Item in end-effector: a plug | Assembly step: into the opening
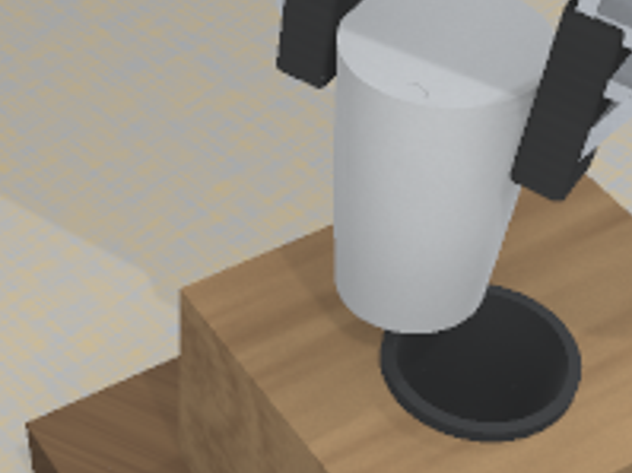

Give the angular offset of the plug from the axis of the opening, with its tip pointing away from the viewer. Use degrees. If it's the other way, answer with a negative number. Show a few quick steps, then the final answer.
If it were straight, the plug would be seen about 46° from end-on
It's seen about 48° from end-on
Its top leans 48 - 46 = 2° away from the viewer, so its tip points toward the viewer
So: -2
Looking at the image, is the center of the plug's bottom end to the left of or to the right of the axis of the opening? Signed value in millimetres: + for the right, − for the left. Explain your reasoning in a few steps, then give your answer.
Tip at (409, 280), opening at (481, 354)
Gap along the axis ≈ 6.1 mm
Pushed straight in, it lands at (404, 305)
Its miss has a component of 86.5 px to the left
Scale that way ≈ 5.79 px/mm
Offset = 86.5 / 5.79 = 14.9 mm
So: -14.9
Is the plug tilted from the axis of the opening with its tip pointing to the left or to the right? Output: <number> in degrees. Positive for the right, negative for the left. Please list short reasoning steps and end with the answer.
Tip at (409, 280)
30 mm back along its center line: (432, 132)
If it were straight, that would be at (440, 137)
The difference has a component of 8.7 px to the left
At about 6.56 px/mm, that's 8.7 / 6.56 = 1.3 mm
Its top leans asin(1.3 / 30) = 2° that way, so its tip points to the right
So: 2
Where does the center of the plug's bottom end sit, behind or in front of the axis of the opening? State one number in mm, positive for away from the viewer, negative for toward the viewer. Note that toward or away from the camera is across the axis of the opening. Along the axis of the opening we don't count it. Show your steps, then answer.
Tip at (409, 280), opening at (481, 354)
Gap along the axis ≈ 6.1 mm
Pushed straight in, it lands at (404, 305)
Its miss has a component of 31.4 px away from the viewer
Scale that way ≈ 4.2 px/mm
Offset = 31.4 / 4.2 = 7.5 mm
So: 7.5
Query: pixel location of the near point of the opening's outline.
(466, 419)
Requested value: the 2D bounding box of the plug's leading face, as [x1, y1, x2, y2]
[335, 231, 484, 333]
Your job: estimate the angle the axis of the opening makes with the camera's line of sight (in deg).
44°
